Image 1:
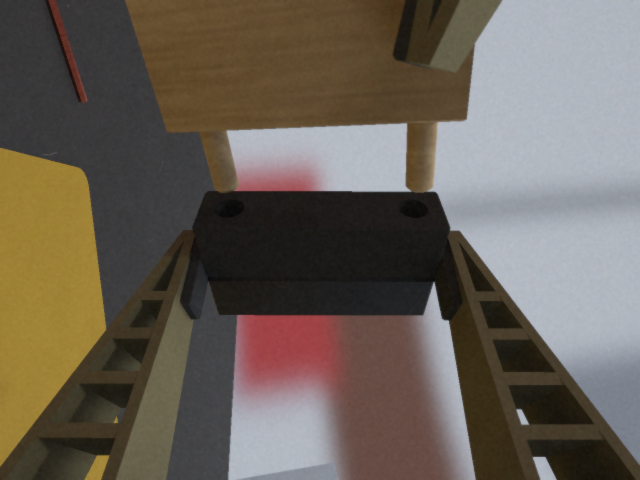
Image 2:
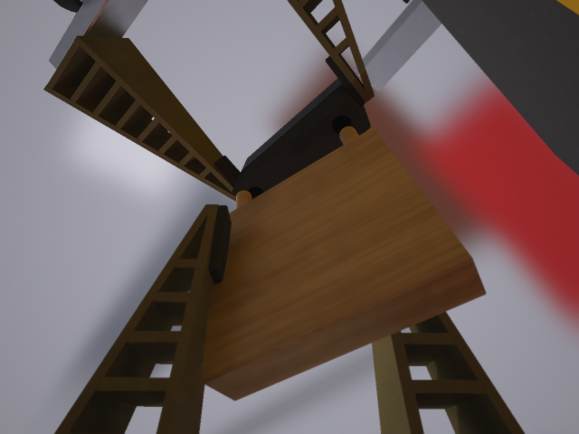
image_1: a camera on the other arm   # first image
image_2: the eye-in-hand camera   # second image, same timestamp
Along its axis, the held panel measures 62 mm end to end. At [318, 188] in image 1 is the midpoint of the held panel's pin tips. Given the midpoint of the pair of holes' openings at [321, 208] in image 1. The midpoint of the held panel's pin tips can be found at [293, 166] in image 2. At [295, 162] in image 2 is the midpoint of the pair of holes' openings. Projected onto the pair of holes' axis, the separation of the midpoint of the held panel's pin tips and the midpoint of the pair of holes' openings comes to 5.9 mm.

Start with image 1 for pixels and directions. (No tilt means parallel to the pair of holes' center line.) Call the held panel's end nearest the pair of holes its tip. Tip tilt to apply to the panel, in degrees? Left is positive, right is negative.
+6°
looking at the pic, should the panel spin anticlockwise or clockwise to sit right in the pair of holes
anticlockwise
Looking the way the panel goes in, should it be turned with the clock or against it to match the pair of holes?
Against it
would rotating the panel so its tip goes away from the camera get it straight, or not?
yes
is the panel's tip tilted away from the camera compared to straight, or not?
no
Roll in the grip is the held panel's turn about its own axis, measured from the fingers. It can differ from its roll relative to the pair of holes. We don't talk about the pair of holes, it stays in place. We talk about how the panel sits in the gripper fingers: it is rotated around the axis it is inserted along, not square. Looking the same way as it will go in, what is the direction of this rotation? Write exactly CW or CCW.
CCW
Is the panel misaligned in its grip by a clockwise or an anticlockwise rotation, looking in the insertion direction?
Anticlockwise
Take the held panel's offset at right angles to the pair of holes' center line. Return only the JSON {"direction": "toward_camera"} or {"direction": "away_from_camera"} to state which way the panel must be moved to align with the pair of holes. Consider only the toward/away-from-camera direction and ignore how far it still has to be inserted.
{"direction": "away_from_camera"}
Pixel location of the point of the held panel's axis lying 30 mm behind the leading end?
[298, 10]
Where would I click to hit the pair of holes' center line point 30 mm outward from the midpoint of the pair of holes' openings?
[321, 55]
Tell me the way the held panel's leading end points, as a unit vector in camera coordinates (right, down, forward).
[0.10, 0.84, 0.54]
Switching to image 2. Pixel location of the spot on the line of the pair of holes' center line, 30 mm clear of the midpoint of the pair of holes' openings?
[287, 210]
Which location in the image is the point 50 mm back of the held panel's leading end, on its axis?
[322, 287]
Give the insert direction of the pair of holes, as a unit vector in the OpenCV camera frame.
[0.09, -0.55, 0.83]
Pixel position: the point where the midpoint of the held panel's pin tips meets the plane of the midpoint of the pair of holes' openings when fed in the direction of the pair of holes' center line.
[294, 158]
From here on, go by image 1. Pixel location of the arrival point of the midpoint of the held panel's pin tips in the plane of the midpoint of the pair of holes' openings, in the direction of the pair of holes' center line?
[318, 212]
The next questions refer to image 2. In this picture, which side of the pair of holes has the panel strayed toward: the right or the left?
It has strayed toward the left.
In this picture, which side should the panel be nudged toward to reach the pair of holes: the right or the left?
It should be nudged toward the right.
